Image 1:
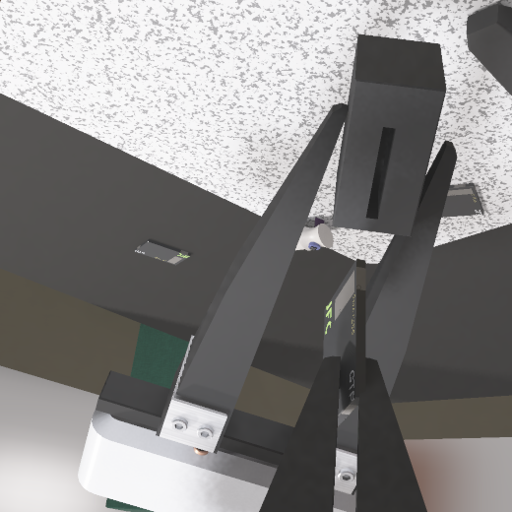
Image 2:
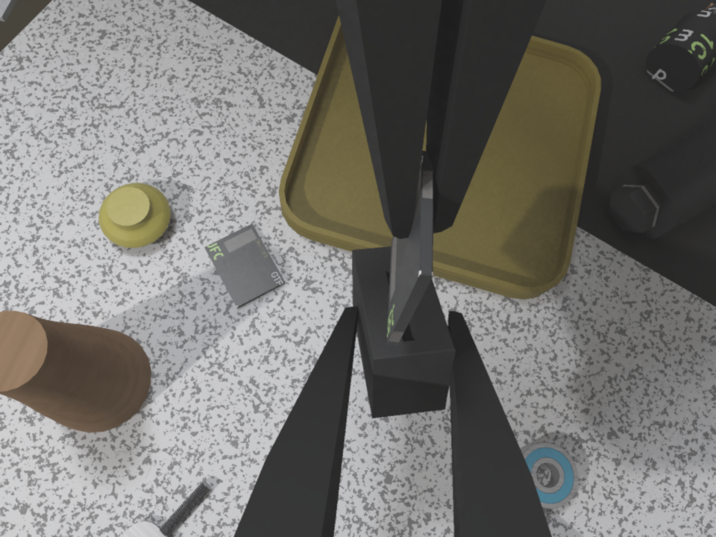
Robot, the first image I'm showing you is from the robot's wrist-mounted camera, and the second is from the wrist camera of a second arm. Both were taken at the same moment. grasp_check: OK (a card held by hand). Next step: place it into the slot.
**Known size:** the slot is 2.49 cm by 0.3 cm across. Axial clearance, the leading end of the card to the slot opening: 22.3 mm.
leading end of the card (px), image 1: (344, 285)
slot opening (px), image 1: (380, 175)
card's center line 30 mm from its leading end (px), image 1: (341, 408)
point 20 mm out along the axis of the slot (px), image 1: (379, 223)
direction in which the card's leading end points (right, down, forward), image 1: [0.06, -0.87, 0.48]
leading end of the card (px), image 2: (394, 291)
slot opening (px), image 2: (399, 303)
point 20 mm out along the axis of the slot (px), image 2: (403, 245)
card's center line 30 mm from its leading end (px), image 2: (424, 215)
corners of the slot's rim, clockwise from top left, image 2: (385, 271), (396, 270), (415, 340), (403, 341)
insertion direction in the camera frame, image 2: [0.00, 0.73, 0.69]
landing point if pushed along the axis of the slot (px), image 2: (390, 357)
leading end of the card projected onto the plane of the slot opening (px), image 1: (347, 229)
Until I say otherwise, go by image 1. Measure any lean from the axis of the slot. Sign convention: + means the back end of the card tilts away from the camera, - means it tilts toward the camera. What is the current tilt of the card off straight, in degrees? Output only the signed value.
+20
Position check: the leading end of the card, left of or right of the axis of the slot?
left
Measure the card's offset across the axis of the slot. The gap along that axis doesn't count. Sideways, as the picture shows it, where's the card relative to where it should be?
Too far left
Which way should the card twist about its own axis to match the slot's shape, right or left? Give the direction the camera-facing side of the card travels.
left
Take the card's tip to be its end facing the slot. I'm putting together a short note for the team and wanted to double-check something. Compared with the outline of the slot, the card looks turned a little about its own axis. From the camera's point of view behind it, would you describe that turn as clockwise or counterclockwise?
Clockwise
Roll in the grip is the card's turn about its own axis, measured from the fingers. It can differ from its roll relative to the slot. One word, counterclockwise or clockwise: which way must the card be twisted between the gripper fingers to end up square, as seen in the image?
counterclockwise
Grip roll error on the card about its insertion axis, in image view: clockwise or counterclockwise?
clockwise
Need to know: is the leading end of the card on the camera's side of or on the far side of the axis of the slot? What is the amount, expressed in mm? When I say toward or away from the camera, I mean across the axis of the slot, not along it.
far side, 15.9 mm
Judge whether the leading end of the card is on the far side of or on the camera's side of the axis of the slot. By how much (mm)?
far side, 15.9 mm
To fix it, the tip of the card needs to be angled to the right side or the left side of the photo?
It needs to be angled to the right side.
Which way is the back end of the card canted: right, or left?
It's canted right.
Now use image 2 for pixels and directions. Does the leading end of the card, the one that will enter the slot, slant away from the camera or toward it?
away
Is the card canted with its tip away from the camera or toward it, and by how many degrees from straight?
Tip away from the camera, 19°
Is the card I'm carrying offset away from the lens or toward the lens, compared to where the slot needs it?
It's offset toward the lens.
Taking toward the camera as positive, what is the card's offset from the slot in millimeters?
17.5 mm
